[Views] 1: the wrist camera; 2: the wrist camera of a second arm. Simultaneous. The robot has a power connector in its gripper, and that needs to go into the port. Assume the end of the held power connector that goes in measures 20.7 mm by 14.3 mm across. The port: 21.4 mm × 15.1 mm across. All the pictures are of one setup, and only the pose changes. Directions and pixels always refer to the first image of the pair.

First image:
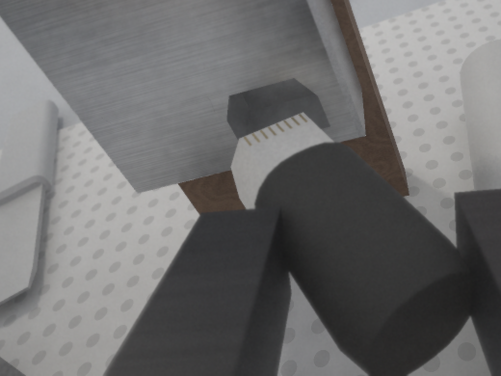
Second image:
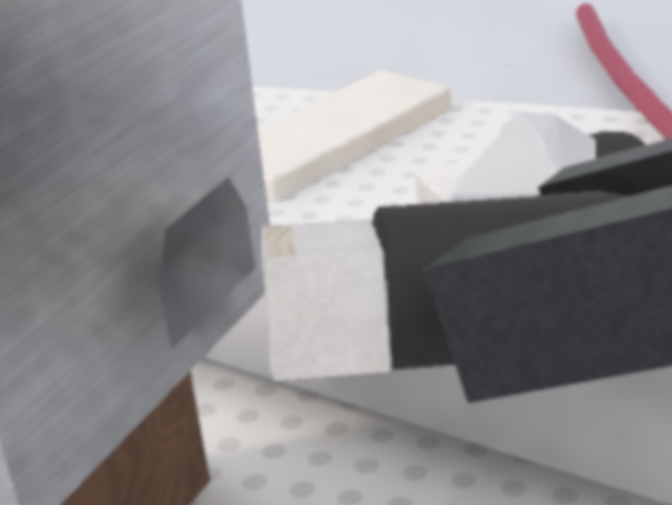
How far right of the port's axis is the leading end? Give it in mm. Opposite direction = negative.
2
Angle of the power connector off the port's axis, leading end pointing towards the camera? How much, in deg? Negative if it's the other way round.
-12.6
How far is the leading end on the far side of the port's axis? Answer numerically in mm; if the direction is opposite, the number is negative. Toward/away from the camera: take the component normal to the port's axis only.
4
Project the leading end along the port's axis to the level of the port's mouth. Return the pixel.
(280, 128)

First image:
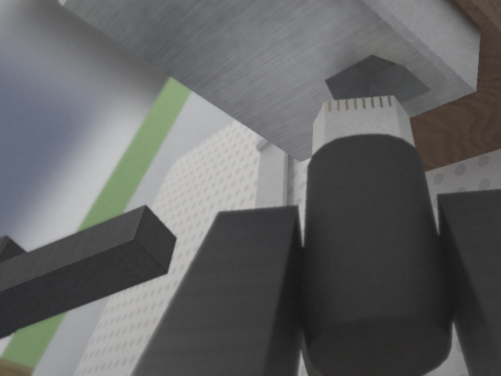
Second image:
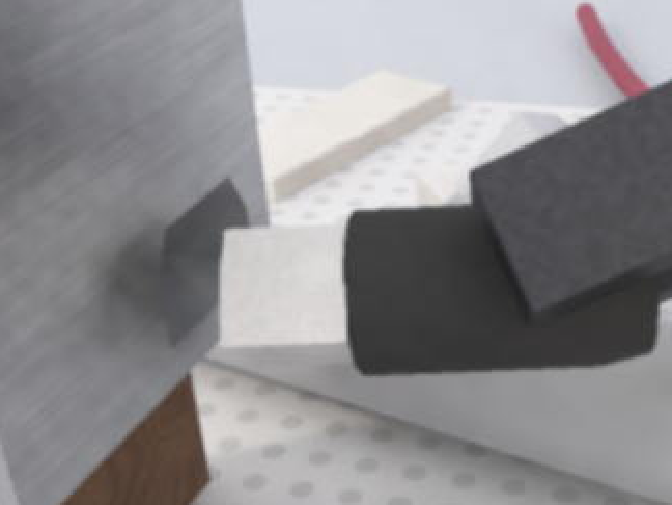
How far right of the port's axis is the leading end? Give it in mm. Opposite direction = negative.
0
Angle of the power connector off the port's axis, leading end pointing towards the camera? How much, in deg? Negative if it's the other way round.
-17.8
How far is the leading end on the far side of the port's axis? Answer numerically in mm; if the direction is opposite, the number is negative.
5
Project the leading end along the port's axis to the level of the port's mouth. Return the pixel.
(366, 101)
